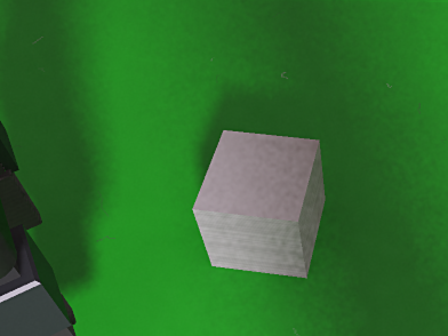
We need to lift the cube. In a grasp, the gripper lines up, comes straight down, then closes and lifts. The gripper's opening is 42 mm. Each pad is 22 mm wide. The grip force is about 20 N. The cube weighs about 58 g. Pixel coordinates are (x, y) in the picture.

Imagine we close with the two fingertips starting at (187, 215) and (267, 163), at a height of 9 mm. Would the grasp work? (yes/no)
no
